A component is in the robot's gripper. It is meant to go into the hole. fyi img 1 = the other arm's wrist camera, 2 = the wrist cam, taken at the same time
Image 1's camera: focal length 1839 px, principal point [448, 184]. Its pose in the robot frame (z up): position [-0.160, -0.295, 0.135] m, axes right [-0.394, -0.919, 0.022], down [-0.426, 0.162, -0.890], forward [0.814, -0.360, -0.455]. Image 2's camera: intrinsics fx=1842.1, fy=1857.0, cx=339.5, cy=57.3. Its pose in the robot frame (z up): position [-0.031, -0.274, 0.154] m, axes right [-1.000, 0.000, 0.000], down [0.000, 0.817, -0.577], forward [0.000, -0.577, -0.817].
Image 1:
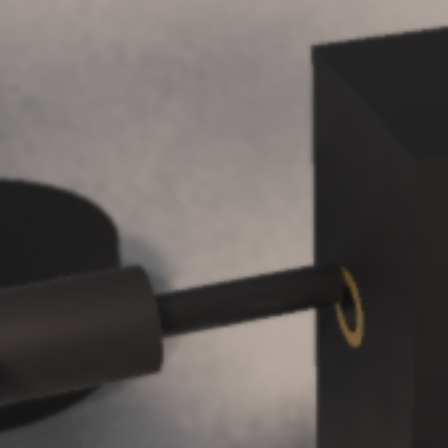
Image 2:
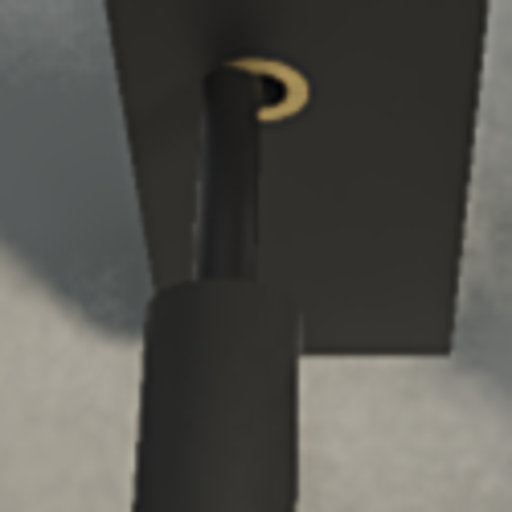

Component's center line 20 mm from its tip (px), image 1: [125, 323]
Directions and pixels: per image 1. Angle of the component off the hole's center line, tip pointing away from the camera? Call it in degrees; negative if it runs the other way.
0
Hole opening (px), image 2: [254, 90]
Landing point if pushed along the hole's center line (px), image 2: [232, 74]
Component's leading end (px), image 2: [232, 76]
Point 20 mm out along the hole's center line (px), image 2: [246, 356]
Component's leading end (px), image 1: [341, 281]
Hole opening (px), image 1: [348, 307]
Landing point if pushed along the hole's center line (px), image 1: [343, 281]
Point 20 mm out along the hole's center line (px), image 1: [132, 350]
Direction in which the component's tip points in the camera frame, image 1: [0.92, -0.16, 0.36]
